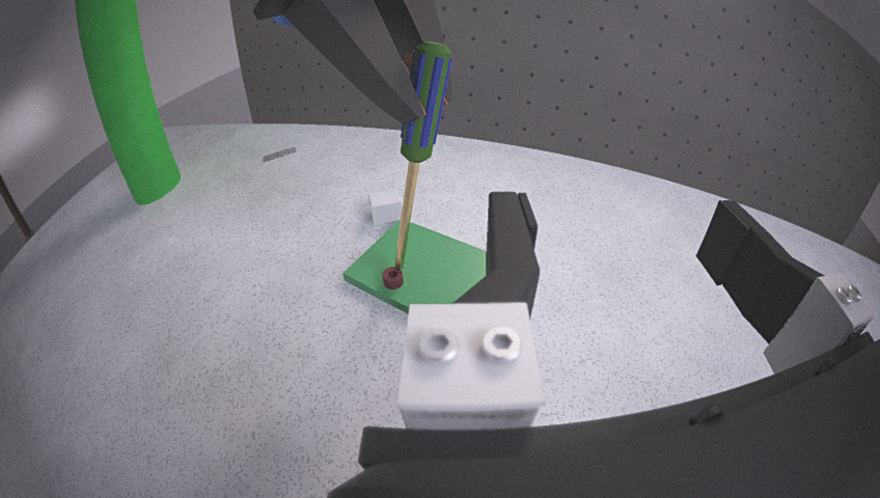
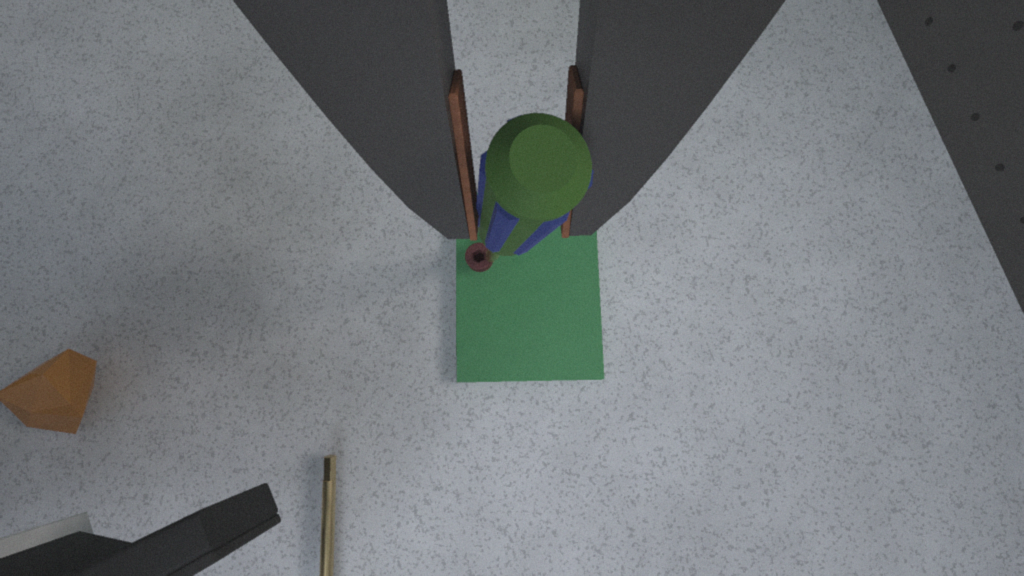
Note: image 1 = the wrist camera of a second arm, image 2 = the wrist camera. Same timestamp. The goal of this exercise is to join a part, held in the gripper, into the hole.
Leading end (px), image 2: [491, 256]
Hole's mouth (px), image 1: [392, 273]
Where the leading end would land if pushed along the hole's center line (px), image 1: [398, 268]
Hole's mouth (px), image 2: [478, 255]
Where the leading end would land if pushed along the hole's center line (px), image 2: [491, 256]

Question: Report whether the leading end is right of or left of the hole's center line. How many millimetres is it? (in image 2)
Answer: Right, 6.0 mm

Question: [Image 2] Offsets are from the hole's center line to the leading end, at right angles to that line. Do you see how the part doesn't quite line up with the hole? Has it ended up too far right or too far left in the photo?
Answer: It's ended up too far right.
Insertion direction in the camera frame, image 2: [0.02, 0.14, 0.99]
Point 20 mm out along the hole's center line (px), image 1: [389, 249]
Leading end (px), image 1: [398, 267]
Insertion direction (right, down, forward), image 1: [-0.01, 0.73, 0.68]

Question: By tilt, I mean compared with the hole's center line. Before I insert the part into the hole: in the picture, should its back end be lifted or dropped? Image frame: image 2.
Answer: Lifted
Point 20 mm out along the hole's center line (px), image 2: [473, 244]

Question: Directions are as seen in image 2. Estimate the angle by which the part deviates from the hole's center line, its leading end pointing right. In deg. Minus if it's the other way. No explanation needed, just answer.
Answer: -7
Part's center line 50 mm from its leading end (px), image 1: [408, 198]
